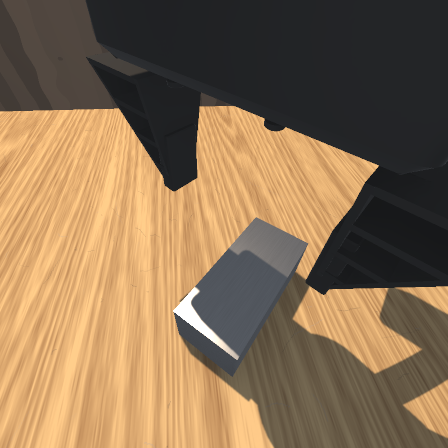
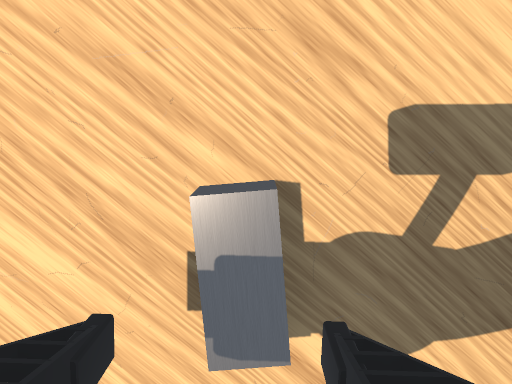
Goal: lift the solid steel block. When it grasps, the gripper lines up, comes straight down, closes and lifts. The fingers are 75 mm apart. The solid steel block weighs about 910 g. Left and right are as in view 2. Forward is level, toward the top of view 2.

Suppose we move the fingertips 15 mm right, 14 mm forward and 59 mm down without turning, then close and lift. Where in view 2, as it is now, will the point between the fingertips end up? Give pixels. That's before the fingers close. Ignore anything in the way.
(260, 252)

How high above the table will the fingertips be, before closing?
19 mm

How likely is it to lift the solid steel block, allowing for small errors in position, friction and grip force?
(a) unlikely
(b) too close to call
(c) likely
c

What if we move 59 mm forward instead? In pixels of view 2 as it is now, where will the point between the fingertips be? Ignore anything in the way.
(215, 177)
